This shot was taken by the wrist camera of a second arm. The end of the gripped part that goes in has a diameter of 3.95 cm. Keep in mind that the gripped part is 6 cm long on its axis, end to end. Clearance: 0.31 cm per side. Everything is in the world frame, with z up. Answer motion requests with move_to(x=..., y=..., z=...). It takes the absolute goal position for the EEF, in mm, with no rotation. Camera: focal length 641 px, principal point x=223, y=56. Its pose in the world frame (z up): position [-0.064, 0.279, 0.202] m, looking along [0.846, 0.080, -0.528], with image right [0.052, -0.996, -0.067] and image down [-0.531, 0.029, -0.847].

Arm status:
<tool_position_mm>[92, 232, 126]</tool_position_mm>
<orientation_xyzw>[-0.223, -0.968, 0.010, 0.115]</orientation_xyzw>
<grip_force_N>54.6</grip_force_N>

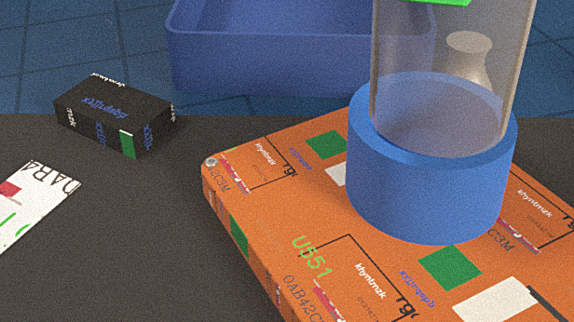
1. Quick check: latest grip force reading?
54.6 N
